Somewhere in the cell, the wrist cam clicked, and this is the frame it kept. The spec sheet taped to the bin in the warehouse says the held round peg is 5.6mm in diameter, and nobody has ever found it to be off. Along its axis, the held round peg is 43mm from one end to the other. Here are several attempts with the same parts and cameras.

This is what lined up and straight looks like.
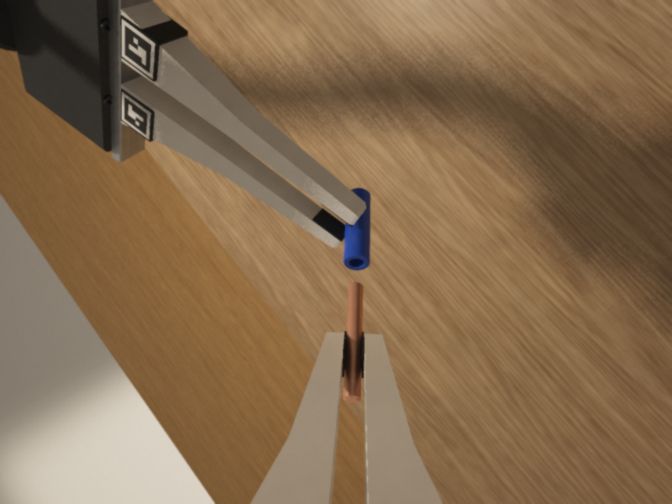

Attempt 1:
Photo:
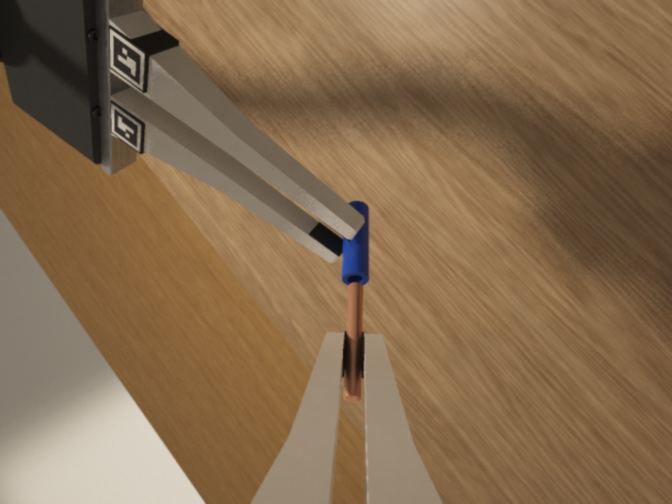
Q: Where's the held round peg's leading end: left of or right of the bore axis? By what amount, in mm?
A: 0.3 mm right
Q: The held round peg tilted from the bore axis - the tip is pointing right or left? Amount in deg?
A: 1° right
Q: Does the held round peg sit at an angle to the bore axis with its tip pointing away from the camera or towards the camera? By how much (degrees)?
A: 1° towards
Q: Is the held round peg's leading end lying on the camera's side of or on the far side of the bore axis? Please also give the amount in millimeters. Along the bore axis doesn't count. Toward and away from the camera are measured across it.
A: 1.2 mm to the far side
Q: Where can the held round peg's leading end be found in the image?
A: (355, 284)
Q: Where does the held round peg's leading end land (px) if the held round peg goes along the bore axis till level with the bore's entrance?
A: (355, 281)

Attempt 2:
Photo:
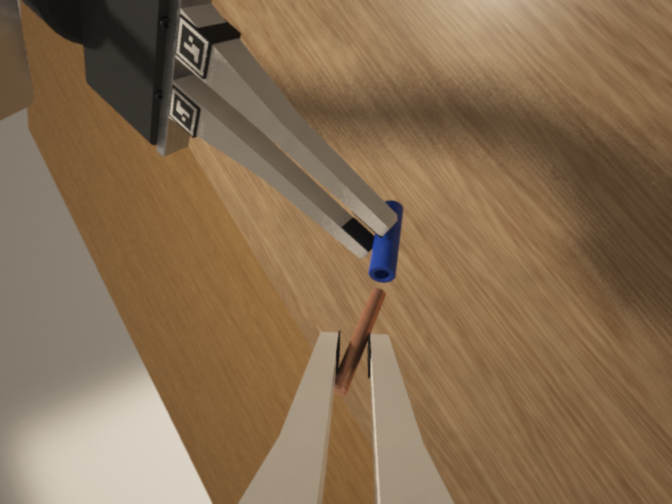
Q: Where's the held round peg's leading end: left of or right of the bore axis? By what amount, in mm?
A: 0.1 mm left
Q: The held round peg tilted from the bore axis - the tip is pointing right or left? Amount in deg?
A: 11° right
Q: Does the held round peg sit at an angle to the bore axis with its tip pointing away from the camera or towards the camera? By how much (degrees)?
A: 5° away
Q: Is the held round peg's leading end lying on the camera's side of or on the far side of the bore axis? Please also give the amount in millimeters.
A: 3.7 mm to the far side
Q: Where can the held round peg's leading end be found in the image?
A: (379, 291)
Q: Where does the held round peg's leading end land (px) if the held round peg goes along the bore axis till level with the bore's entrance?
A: (380, 280)

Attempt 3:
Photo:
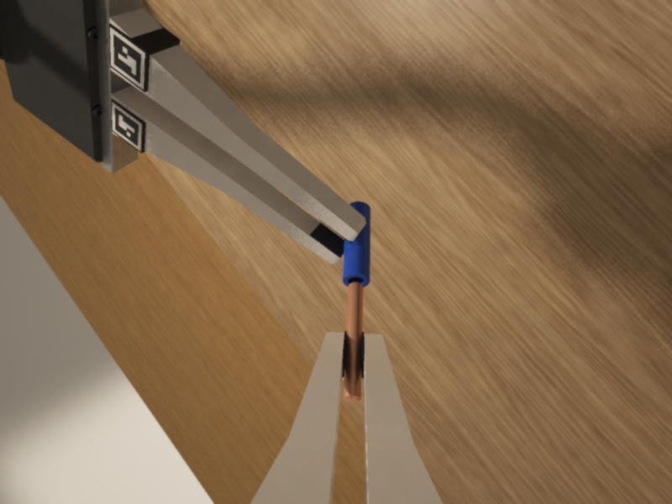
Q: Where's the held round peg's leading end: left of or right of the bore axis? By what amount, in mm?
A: 0.0 mm
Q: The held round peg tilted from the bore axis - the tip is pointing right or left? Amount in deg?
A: 0°
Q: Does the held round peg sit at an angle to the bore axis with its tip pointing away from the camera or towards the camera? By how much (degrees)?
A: 0°
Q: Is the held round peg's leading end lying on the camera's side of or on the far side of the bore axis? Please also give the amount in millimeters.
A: 1.2 mm to the far side
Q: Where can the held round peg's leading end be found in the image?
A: (355, 284)
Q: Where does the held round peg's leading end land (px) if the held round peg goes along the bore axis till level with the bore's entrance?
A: (355, 283)

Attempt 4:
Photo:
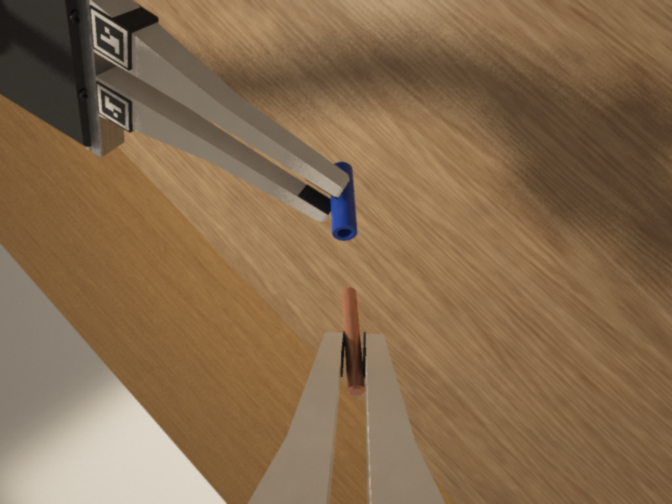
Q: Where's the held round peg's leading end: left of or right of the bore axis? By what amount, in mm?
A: 0.4 mm right
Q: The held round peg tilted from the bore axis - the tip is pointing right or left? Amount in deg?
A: 1° left
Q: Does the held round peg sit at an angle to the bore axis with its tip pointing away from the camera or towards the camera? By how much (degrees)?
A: 14° away
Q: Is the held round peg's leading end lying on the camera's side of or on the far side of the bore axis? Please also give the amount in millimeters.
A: 6.9 mm to the far side
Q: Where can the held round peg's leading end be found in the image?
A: (348, 291)
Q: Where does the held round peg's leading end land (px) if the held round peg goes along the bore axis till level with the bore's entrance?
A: (346, 243)

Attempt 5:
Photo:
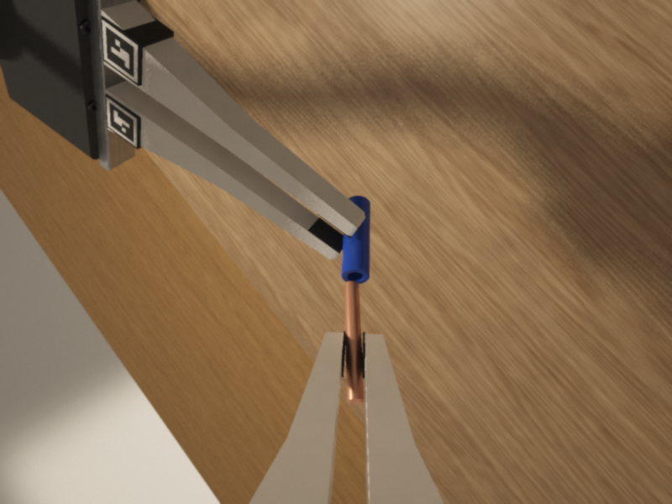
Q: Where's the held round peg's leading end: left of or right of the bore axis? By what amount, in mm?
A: 1.4 mm left
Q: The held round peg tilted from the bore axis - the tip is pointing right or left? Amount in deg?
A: 4° left
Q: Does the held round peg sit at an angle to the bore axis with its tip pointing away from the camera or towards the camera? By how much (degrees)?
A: 5° towards
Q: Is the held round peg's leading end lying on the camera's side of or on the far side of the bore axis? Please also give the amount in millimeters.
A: 3.4 mm to the far side
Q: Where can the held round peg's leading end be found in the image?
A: (351, 282)
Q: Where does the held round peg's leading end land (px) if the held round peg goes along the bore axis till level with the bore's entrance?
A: (351, 282)

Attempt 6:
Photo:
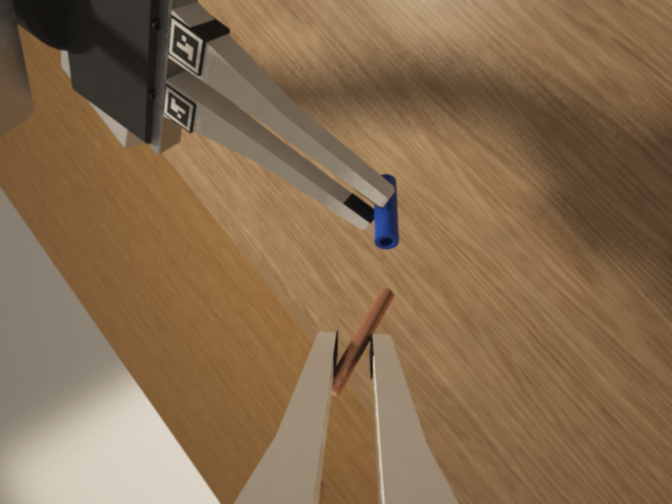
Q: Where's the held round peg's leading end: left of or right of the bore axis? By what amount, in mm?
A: 0.2 mm right
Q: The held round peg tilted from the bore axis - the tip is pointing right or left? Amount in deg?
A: 26° right
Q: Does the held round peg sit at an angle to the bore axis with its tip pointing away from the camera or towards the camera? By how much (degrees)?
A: 4° away
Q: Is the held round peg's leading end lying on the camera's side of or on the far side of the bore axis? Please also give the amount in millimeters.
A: 4.4 mm to the camera's side
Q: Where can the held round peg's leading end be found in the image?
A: (388, 291)
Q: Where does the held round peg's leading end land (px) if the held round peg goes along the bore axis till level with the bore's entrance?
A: (387, 235)

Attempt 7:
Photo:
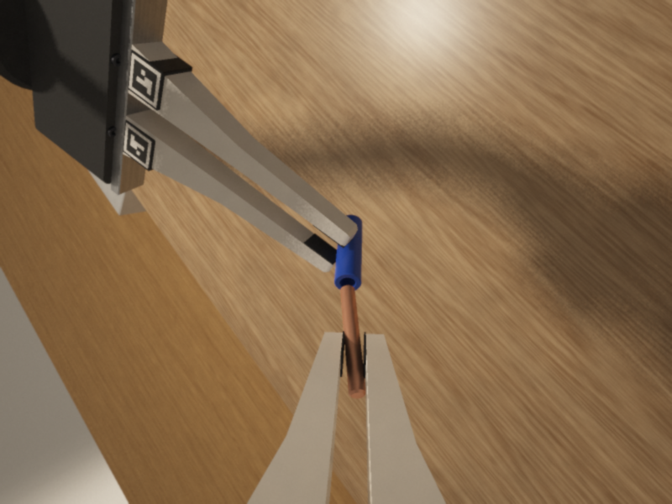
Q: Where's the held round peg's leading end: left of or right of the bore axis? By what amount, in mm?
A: 0.0 mm
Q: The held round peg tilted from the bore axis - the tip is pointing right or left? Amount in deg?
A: 7° left
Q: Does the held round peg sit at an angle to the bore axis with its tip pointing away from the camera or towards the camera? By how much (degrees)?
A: 3° towards
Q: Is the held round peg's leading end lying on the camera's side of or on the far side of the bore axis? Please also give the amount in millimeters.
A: 1.2 mm to the far side
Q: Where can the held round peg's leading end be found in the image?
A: (347, 288)
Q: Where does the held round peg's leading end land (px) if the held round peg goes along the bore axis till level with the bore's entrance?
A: (347, 285)
